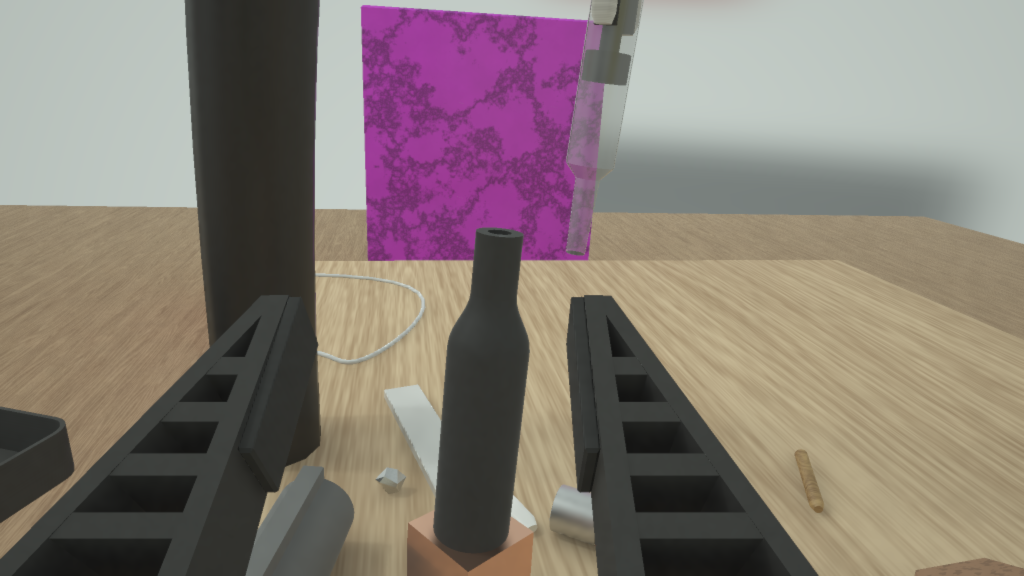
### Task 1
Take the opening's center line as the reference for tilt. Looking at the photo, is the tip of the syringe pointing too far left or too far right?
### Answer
It's pointing too far left.
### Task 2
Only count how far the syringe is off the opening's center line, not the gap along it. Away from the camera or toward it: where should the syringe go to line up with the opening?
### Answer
Away from it
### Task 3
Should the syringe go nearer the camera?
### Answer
No
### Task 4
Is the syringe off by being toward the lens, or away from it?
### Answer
Toward the lens, 32 mm.
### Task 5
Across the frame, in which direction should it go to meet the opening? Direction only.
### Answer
left
